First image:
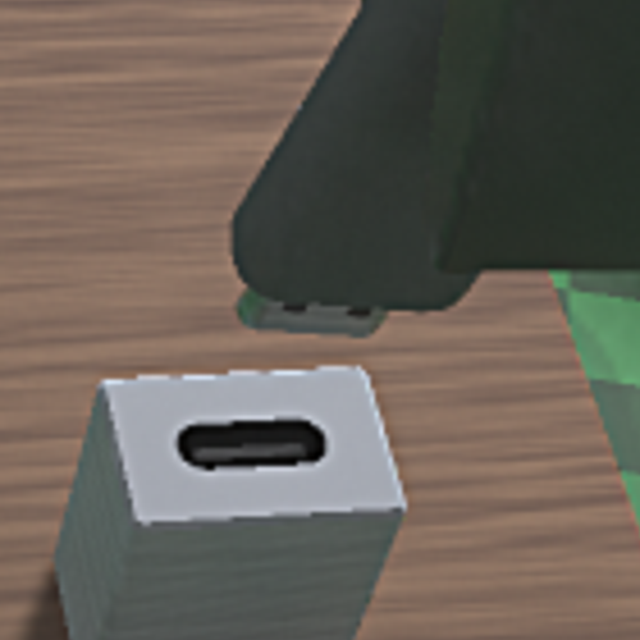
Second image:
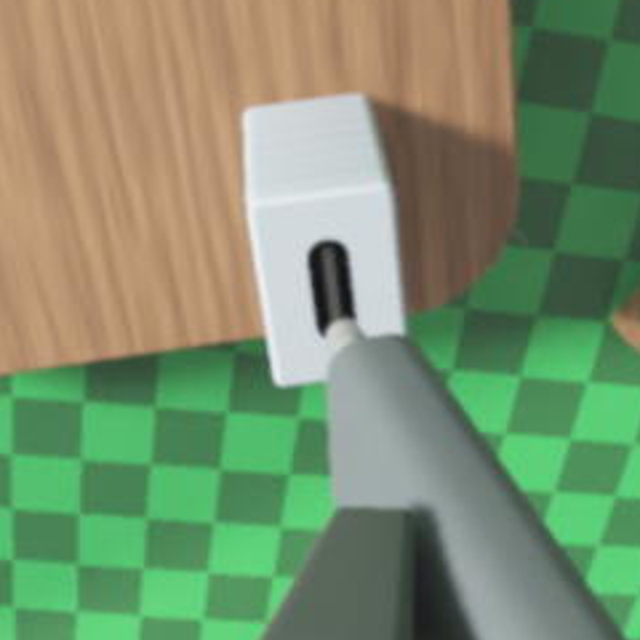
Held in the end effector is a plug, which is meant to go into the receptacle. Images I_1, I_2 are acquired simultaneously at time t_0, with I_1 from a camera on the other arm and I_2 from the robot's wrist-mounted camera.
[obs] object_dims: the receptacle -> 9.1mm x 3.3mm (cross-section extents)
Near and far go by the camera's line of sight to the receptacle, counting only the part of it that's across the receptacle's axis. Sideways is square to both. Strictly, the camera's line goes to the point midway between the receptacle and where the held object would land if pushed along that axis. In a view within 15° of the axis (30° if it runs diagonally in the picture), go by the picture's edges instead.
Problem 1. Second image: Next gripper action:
Swing the plug's tail end 11° to the left and 3° further from the camera, pivoting on its tip. Roll it 5° anticlockwise, as seen from its tail end. Shift the plug 1 mm further from the camera. Then guide it straight in.
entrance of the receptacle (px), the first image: (251, 444)
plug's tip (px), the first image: (306, 315)
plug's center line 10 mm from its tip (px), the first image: (363, 233)
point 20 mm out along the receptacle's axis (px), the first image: (322, 229)
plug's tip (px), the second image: (344, 372)
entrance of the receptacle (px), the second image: (332, 291)
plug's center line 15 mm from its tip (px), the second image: (414, 491)
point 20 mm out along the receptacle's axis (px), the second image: (356, 449)
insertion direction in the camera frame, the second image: [-0.12, -0.60, 0.79]
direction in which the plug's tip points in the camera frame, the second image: [-0.31, -0.51, 0.80]
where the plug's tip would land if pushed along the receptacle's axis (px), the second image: (331, 283)
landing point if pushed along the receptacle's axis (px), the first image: (263, 443)
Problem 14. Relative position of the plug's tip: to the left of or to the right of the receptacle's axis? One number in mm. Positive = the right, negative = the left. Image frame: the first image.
1
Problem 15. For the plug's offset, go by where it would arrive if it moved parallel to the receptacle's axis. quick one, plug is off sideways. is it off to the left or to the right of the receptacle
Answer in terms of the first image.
to the right
